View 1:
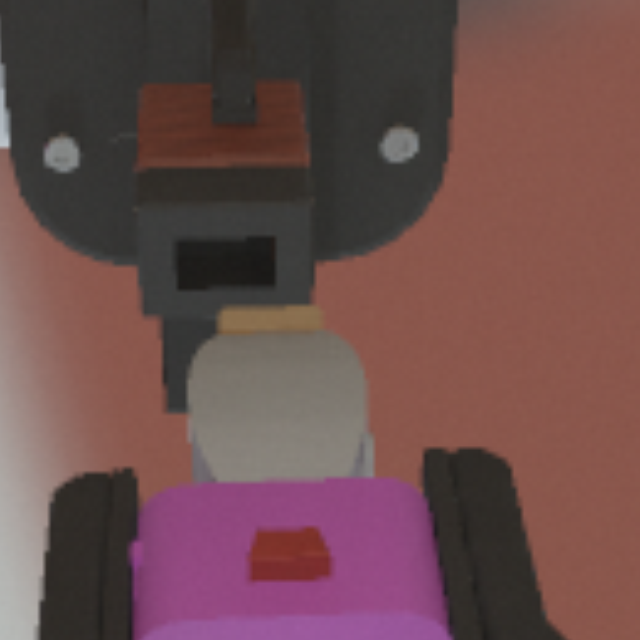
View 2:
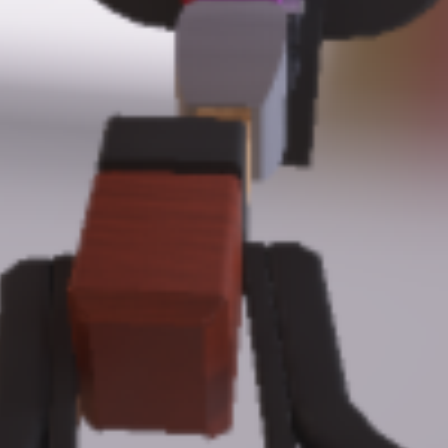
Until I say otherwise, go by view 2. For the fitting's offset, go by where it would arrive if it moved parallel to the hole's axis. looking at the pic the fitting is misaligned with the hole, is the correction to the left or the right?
to the left

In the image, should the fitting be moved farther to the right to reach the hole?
No

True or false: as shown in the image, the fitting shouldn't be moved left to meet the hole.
False

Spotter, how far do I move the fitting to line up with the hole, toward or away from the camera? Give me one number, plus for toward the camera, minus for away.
+3.3 mm
